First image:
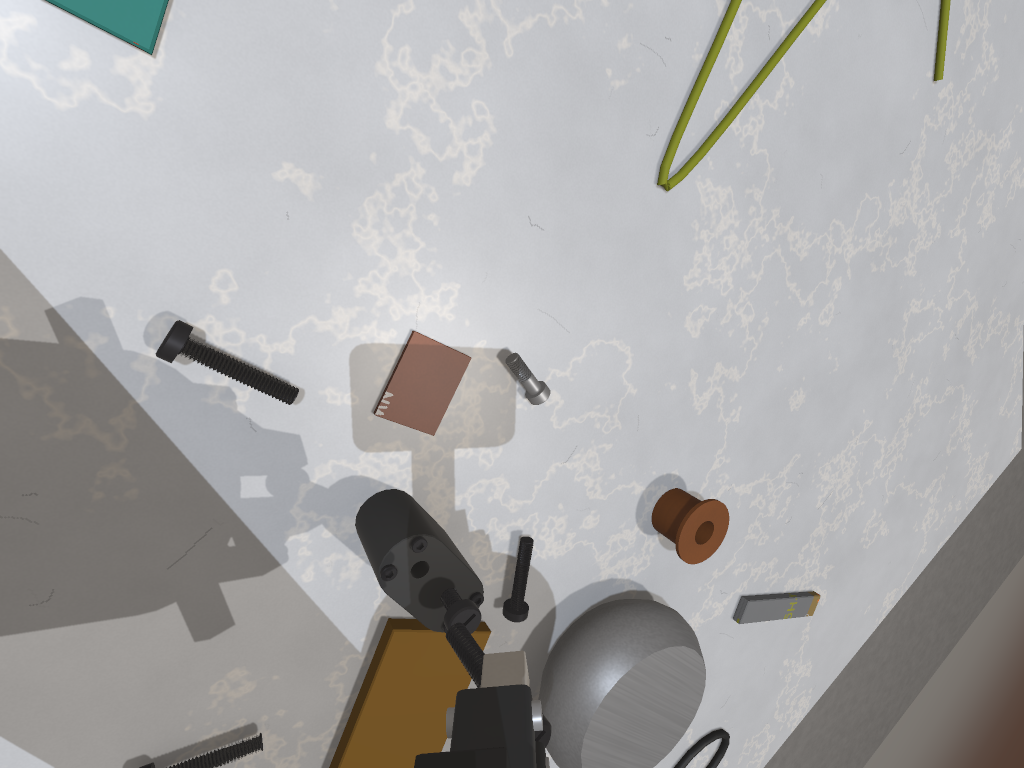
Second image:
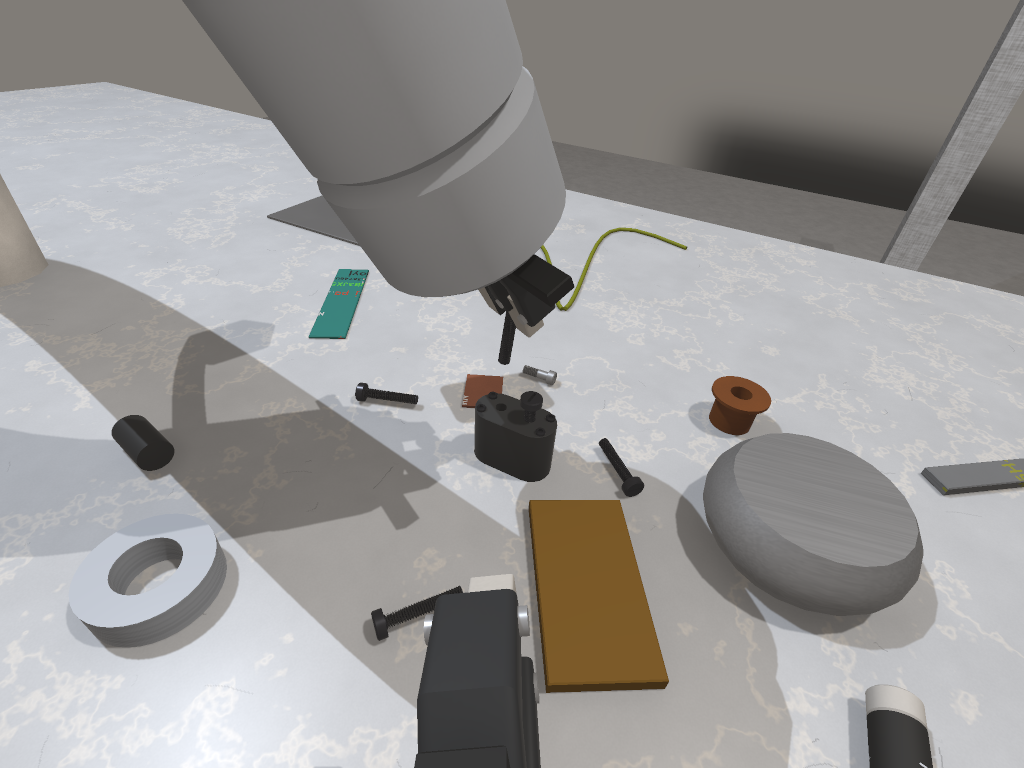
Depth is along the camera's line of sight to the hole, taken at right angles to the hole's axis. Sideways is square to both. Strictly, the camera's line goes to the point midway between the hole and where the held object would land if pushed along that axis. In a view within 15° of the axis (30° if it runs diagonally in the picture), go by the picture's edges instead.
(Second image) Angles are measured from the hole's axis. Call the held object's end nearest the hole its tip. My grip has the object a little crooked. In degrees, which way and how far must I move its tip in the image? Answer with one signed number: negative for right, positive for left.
-5°
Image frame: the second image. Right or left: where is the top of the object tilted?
right
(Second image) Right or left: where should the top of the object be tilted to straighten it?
left
